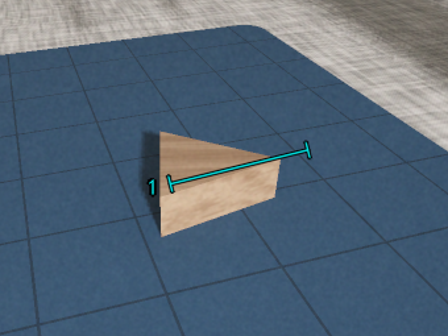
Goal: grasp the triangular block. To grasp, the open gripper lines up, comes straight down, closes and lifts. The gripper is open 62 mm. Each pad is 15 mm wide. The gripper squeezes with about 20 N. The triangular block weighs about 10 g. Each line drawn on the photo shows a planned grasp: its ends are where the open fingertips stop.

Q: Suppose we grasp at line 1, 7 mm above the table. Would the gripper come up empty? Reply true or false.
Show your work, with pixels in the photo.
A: Open fingertips: [170, 183] and [307, 150]
Way in: a finger hits the triangular block at [161, 174].
Answer: true
